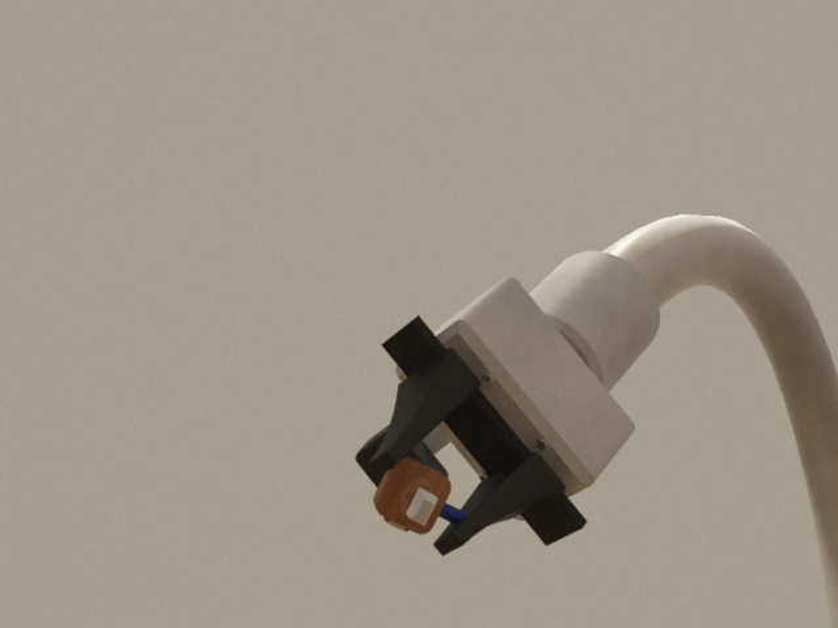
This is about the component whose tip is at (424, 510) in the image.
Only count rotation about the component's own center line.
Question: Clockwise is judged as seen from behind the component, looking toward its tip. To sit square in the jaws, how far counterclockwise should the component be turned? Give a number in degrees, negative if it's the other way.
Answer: 23.4
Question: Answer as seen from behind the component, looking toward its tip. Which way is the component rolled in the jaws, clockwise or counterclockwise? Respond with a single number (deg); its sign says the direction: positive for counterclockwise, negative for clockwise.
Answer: -23.4
